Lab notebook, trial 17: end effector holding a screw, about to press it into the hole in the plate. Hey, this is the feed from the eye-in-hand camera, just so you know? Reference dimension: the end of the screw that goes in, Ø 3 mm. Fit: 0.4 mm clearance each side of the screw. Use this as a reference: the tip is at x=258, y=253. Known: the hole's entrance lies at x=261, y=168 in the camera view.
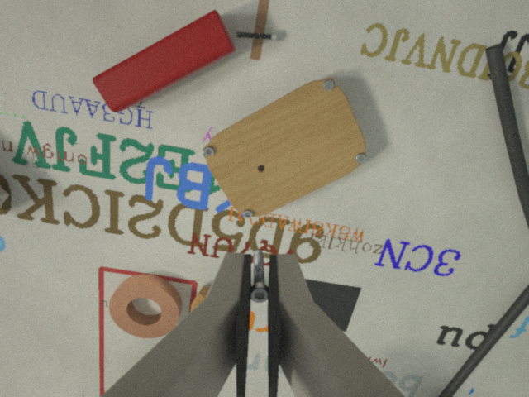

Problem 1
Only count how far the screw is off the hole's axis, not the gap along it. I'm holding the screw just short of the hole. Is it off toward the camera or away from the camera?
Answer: It's off away from the camera.
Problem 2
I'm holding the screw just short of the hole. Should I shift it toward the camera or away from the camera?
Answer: I should shift it toward the camera.
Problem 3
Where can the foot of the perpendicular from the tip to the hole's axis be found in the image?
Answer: x=258, y=248
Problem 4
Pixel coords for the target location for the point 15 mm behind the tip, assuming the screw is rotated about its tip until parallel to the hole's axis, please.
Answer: x=257, y=285
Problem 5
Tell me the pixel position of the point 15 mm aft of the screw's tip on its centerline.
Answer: x=259, y=285
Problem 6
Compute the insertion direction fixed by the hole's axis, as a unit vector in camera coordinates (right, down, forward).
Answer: [0.00, -0.37, 0.93]
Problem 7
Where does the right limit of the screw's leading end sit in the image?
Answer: x=263, y=253
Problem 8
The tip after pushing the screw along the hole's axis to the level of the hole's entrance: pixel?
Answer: x=261, y=172
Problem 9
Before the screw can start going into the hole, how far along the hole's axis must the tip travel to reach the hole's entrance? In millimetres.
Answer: 79.9 mm
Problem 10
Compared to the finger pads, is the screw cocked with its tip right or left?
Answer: left
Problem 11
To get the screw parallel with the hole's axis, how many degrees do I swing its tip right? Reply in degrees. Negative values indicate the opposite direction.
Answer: 2
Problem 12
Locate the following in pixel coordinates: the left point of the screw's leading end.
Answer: x=253, y=253
